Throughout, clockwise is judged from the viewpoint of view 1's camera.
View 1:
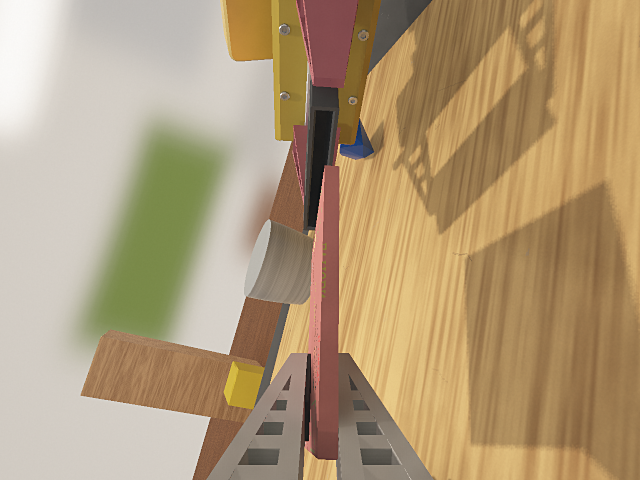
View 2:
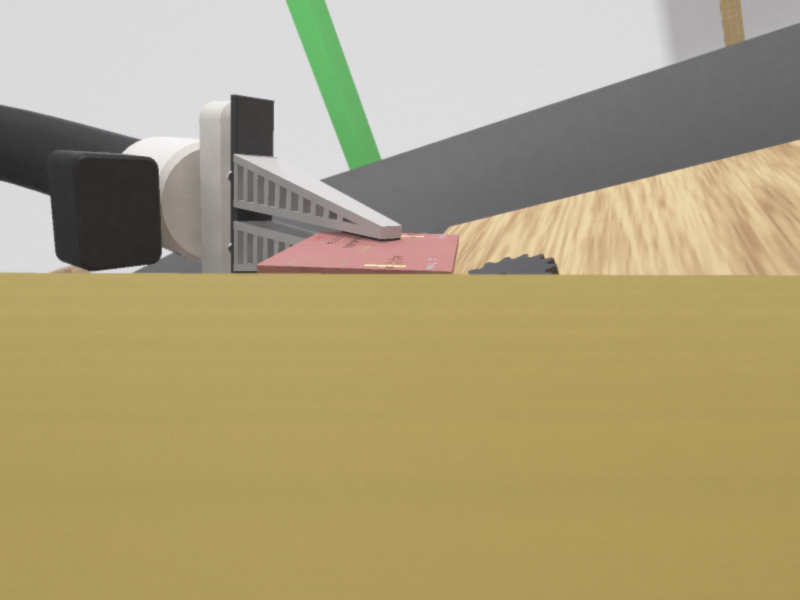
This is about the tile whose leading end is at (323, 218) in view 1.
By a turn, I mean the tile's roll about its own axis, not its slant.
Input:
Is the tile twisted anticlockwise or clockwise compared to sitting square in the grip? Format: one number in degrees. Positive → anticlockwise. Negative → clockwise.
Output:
-4
